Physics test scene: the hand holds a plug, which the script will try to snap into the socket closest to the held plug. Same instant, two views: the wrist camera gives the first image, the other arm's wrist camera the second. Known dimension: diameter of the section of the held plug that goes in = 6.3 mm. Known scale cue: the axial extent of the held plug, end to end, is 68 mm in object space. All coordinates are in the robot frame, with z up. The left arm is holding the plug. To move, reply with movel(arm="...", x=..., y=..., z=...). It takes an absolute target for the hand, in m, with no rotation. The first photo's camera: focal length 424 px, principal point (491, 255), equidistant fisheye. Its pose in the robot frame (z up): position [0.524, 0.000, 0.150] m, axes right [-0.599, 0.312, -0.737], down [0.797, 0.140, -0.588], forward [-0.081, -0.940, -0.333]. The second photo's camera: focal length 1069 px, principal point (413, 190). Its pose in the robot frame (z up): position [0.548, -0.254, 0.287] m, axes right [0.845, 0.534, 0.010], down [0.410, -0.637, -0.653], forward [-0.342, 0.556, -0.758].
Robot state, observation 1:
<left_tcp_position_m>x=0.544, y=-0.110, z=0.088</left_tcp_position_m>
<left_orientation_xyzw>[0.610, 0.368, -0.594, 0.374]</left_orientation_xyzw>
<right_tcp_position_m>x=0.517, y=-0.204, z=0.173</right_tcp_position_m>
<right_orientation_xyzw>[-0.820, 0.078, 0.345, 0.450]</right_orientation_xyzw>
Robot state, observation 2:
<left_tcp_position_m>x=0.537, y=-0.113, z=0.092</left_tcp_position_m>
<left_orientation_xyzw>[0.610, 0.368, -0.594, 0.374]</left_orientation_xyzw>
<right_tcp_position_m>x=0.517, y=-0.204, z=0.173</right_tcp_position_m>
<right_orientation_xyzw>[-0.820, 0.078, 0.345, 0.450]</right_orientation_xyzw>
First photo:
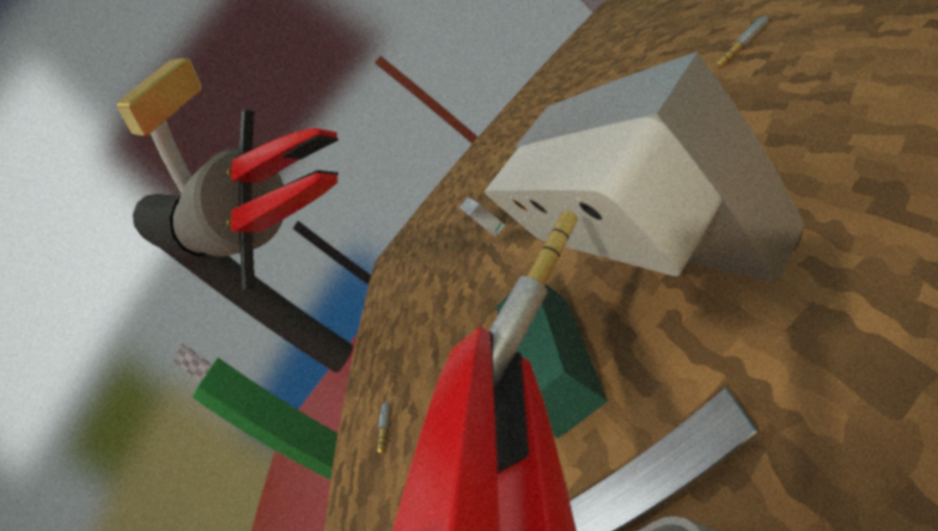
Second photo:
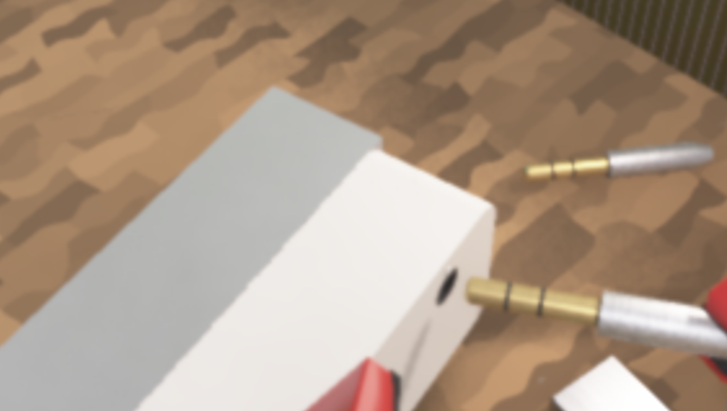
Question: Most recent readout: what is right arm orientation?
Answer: [-0.820, 0.078, 0.345, 0.450]
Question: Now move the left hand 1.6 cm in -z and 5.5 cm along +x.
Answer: movel(arm="left", x=0.592, y=-0.113, z=0.076)
